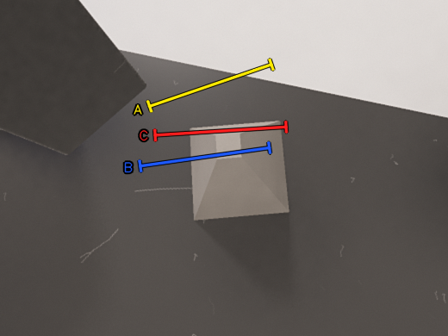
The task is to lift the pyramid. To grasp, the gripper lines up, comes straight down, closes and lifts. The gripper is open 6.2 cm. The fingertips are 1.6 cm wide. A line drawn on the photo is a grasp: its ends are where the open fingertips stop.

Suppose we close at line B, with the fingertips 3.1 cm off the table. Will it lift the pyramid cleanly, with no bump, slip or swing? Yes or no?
Yes
